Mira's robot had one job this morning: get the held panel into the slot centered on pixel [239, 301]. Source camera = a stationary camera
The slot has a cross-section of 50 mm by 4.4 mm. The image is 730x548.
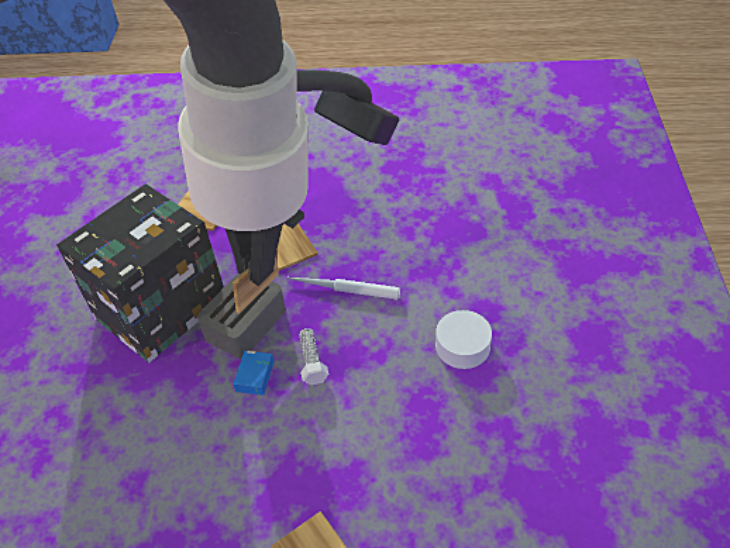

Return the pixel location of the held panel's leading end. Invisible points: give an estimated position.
(257, 293)
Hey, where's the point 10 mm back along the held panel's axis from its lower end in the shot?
(257, 286)
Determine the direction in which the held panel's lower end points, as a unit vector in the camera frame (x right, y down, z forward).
[-0.08, 0.60, 0.80]
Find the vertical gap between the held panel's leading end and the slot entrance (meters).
0.0083
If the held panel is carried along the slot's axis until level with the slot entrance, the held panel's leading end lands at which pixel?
(259, 299)
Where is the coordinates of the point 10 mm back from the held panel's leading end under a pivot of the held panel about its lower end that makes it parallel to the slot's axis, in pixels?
(255, 285)
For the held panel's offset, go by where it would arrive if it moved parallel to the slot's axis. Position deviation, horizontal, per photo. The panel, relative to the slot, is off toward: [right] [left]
Right
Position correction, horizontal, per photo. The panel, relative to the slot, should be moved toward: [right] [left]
Left
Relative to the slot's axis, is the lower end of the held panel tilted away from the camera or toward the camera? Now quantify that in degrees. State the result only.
6° away
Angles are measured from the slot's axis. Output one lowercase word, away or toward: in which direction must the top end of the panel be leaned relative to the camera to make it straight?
away
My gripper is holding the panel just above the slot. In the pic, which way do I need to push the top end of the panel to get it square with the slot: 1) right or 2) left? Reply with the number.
2
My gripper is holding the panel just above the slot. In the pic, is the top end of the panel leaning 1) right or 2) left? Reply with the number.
1
